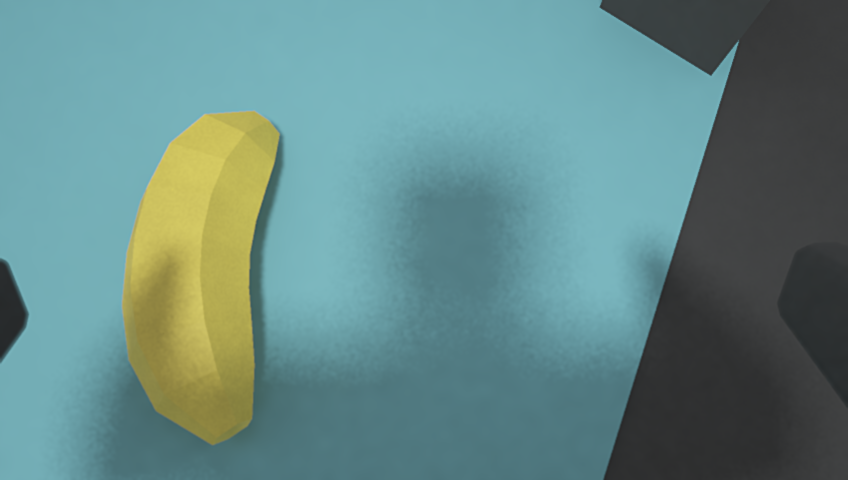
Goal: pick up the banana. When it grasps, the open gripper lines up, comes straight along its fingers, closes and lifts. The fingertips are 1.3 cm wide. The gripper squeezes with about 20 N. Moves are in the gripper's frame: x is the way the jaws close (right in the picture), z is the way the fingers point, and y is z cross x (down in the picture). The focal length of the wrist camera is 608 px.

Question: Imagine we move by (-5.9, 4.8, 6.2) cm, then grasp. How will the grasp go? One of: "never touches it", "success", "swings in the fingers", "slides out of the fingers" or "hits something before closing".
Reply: success

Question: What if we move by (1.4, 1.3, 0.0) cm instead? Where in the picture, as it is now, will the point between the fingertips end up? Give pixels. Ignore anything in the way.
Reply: (497, 351)

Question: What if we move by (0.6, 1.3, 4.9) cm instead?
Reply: (434, 207)

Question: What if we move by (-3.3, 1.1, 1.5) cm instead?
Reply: (215, 288)
